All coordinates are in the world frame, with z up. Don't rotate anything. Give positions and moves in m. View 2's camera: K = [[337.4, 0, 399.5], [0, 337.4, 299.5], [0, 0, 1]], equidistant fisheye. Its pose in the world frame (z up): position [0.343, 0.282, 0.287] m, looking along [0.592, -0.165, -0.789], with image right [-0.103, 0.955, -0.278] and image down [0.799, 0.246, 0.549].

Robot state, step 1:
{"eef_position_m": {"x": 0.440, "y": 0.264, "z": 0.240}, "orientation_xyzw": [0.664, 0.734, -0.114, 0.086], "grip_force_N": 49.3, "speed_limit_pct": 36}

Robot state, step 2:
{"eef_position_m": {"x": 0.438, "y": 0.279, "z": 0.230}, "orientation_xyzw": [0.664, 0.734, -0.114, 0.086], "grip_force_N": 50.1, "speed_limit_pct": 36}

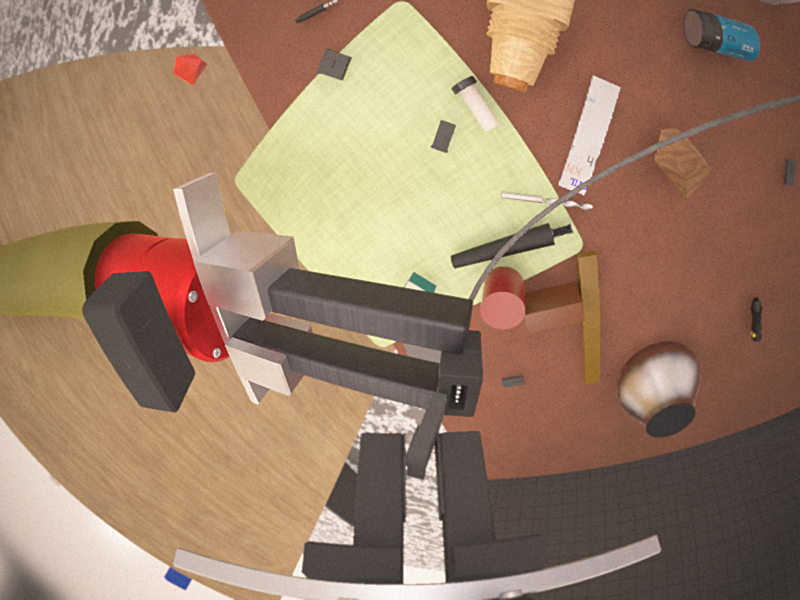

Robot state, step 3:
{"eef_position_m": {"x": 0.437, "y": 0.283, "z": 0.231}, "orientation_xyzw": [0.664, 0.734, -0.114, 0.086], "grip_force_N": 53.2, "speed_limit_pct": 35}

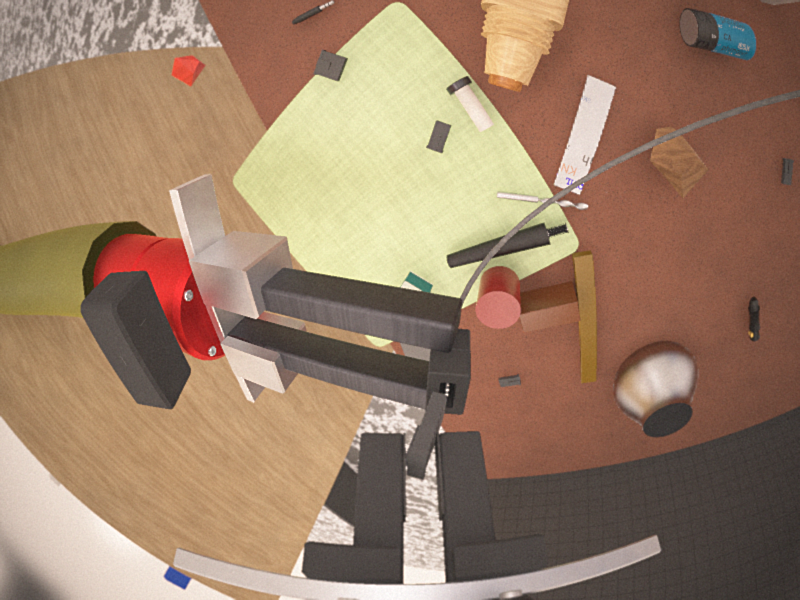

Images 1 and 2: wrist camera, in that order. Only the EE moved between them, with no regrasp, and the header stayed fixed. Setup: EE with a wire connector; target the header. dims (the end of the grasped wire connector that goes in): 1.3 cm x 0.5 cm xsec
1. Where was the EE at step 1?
{"x": 0.440, "y": 0.264, "z": 0.240}
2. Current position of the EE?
{"x": 0.437, "y": 0.283, "z": 0.231}
